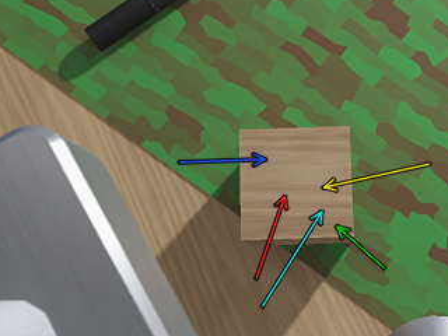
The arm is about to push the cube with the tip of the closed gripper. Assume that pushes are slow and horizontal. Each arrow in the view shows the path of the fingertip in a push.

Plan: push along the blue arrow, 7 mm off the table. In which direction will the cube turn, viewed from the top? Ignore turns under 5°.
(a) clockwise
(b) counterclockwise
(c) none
a

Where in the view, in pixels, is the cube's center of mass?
(298, 189)

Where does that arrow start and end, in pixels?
From (179, 162) to (264, 159)
